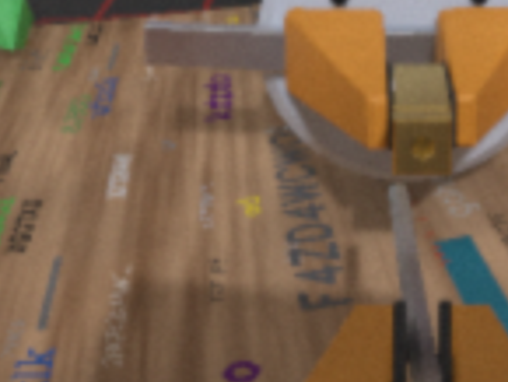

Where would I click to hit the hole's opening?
[422, 147]

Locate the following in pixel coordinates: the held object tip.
[398, 191]

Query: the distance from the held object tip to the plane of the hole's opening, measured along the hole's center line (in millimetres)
13.3 mm

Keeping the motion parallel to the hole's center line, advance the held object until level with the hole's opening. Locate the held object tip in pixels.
[398, 158]

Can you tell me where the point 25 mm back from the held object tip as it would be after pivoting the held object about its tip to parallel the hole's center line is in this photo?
[397, 271]

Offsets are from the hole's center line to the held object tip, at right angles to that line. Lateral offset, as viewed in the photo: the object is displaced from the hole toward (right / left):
Left

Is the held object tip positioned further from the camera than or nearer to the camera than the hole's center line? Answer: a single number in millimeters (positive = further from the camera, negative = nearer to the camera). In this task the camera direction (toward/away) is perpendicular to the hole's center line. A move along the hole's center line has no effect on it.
1.9

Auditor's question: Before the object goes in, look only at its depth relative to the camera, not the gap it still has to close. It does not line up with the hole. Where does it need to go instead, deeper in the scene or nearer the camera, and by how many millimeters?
Nearer the camera, 1.9 mm

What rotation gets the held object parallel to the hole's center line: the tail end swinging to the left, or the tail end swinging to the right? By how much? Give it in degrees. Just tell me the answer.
left, 3°

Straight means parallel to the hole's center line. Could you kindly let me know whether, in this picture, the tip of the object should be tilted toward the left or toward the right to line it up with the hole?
The tip should be tilted toward the right.

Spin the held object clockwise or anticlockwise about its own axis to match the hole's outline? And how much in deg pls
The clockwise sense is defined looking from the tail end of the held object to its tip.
Unclear from this view: probably between 33° clockwise and 15° anticlockwise. I'd look again from closer, or from another side.

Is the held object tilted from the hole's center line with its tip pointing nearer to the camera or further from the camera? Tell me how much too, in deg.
further, 4°

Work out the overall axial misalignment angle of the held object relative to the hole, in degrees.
5°
